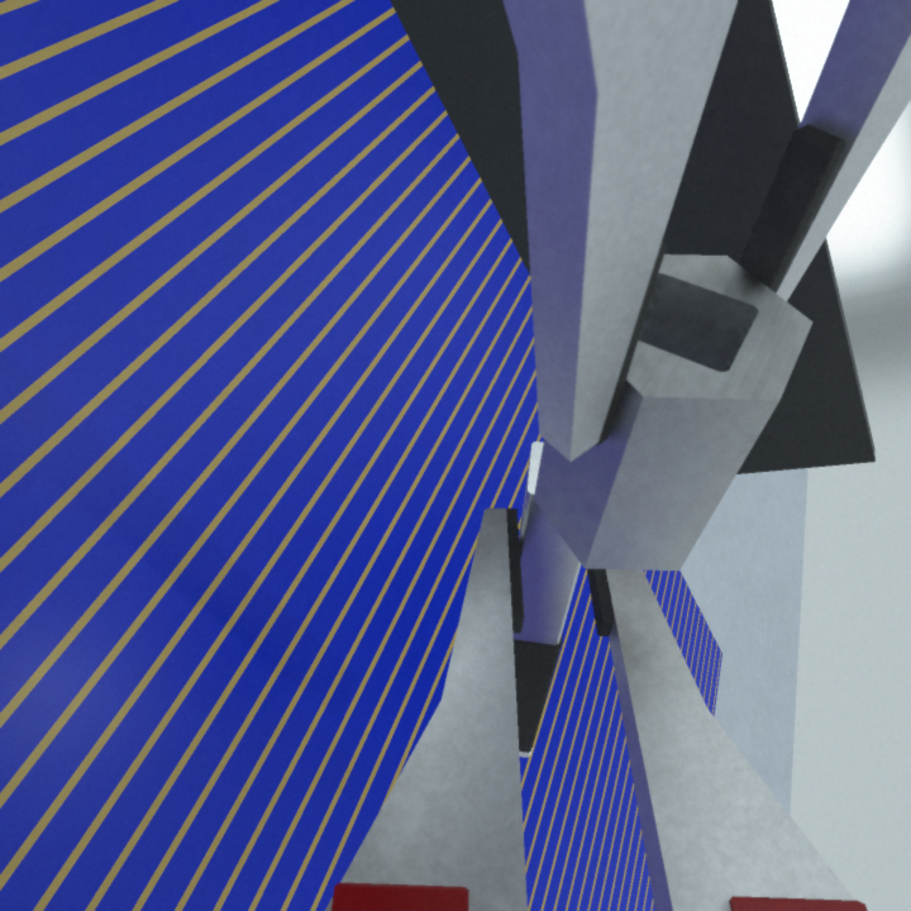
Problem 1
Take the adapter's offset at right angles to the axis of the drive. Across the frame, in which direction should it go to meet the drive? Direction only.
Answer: left
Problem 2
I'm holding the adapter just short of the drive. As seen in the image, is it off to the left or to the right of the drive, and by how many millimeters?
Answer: To the right, 10.6 mm
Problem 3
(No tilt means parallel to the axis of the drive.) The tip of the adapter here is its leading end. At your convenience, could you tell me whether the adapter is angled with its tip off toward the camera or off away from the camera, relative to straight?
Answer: Away
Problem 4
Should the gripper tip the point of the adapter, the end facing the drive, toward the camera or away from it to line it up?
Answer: Toward the camera
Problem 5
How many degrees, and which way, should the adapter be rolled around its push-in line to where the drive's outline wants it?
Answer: 23.0° counterclockwise.
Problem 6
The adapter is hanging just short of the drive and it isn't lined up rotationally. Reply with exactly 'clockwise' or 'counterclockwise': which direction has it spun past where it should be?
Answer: clockwise
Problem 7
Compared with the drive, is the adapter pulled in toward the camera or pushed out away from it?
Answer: Pulled in
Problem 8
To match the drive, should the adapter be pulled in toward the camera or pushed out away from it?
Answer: Pushed out
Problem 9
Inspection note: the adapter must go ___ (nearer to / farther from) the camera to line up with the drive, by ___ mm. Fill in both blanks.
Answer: Farther from, 8.7 mm
